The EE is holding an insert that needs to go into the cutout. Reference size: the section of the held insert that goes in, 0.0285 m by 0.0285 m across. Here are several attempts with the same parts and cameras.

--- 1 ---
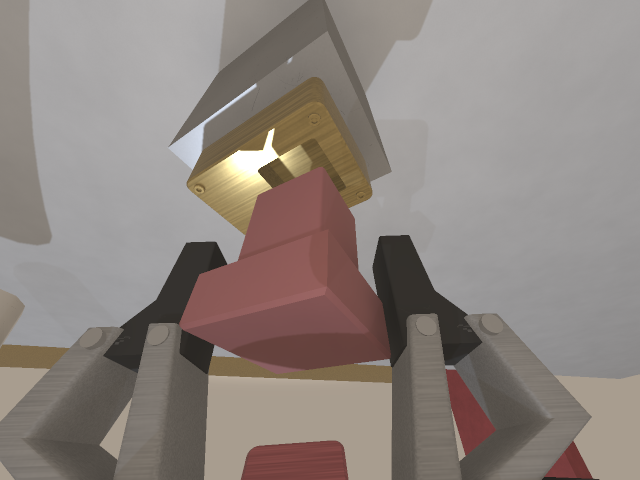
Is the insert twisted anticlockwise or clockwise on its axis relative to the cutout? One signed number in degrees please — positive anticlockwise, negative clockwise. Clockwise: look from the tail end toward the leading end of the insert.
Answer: -2

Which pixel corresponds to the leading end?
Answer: (307, 208)

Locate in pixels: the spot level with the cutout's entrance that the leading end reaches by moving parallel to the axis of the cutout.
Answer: (308, 177)

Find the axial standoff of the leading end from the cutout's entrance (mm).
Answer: 19.9

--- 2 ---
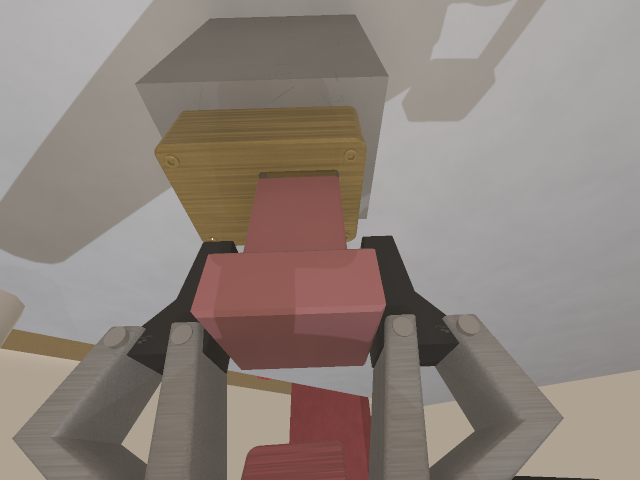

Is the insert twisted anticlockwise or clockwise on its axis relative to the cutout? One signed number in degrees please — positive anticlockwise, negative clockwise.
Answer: 0

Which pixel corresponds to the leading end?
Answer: (301, 207)

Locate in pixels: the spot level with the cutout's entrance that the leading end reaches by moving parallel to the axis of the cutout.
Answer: (301, 201)

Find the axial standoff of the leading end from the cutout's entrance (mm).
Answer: 3.5

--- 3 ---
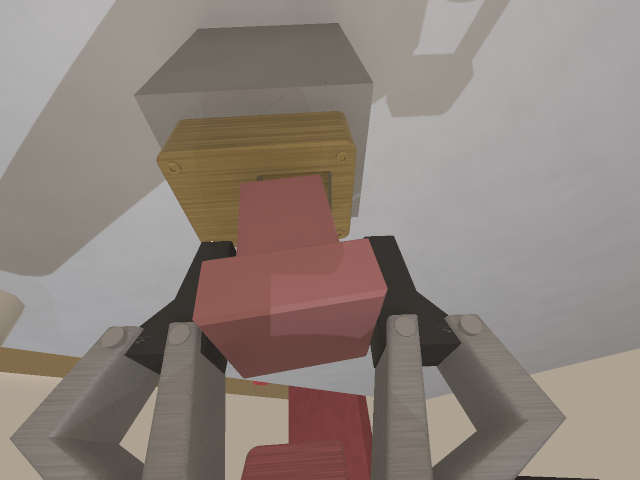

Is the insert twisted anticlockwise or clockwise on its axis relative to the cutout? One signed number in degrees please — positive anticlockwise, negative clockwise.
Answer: 0

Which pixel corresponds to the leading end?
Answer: (285, 209)

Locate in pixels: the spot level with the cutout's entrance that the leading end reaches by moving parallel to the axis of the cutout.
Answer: (285, 195)

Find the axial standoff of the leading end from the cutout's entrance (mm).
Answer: 8.2

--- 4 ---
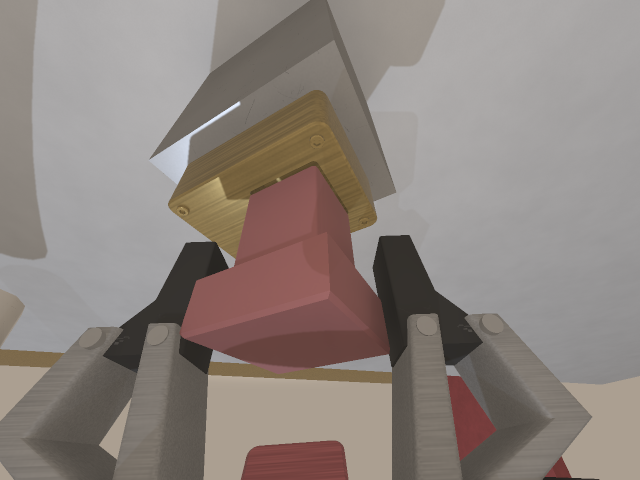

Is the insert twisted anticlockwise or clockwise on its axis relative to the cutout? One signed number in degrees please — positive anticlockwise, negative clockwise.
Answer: 0

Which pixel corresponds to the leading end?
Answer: (301, 207)

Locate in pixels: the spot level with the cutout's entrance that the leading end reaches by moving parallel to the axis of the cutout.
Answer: (301, 203)

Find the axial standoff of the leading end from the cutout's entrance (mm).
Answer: 2.3

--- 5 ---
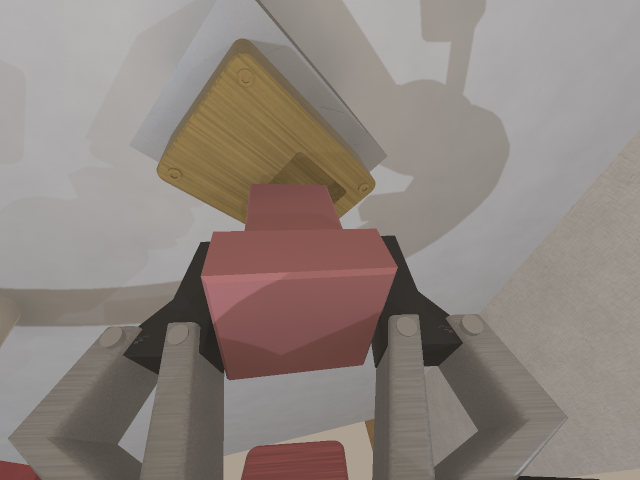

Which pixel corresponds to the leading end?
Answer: (288, 217)

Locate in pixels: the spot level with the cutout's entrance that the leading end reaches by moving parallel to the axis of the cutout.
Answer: (286, 203)

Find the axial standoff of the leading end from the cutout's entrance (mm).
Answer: 9.2

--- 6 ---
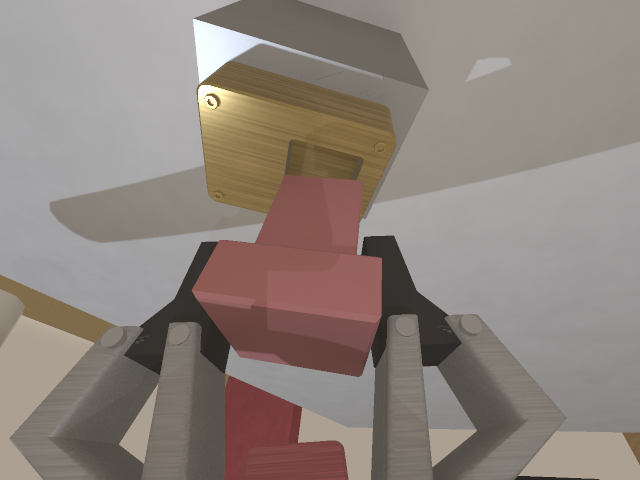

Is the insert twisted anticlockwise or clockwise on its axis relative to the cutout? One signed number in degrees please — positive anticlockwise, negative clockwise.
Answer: 14

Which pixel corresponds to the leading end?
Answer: (323, 208)

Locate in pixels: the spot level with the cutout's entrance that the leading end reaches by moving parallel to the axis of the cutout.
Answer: (326, 188)

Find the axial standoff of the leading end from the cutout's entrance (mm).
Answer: 13.0
